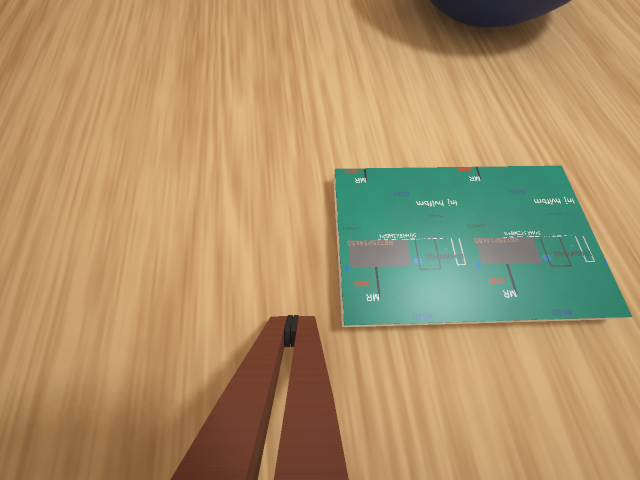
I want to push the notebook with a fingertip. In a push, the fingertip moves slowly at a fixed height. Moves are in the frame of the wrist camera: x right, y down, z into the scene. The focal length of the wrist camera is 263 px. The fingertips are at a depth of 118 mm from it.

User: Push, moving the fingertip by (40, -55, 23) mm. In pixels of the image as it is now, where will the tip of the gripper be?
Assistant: (371, 207)

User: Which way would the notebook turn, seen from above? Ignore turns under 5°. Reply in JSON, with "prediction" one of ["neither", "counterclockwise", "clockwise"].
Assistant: {"prediction": "clockwise"}

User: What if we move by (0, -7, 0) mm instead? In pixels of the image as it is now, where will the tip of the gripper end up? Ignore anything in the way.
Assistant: (293, 307)

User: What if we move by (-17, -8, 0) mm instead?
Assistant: (255, 303)

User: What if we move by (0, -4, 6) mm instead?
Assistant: (294, 310)

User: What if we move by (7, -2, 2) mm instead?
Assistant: (309, 315)
